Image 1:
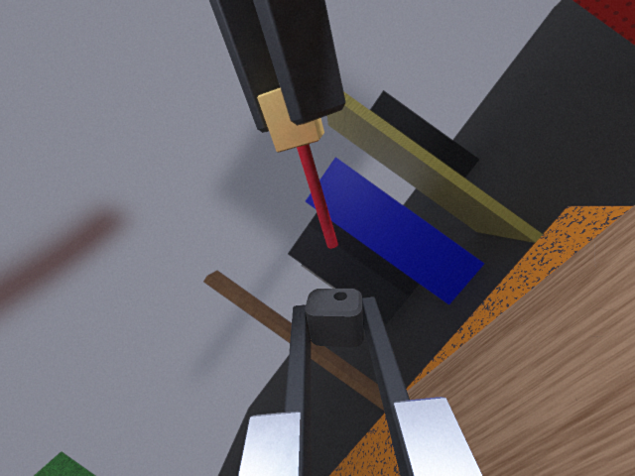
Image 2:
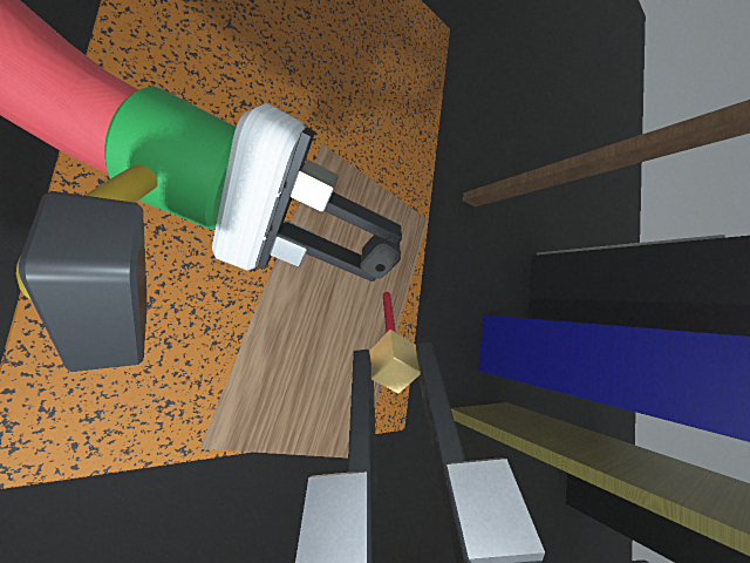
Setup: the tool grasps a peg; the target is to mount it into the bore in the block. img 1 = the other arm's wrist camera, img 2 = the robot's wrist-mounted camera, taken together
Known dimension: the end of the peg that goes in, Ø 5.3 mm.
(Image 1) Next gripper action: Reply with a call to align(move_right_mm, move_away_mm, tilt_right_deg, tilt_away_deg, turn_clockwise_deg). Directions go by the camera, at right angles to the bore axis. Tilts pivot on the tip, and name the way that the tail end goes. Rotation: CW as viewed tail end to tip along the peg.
align(1.3, -4.1, 9, 2, 0)
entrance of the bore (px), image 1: [340, 295]
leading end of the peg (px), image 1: [332, 245]
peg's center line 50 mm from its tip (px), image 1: [301, 141]
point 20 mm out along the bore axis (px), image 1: [337, 263]
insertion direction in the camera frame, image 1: [0.12, 0.88, 0.45]
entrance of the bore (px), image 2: [380, 268]
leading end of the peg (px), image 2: [386, 295]
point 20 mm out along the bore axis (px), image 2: [380, 285]
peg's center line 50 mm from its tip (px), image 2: [392, 347]
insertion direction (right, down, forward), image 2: [0.02, -0.62, 0.78]
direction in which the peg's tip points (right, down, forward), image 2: [-0.03, -0.50, 0.87]
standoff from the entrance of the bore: 28.5 mm
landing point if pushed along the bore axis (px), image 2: [386, 269]
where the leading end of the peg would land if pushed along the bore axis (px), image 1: [337, 290]
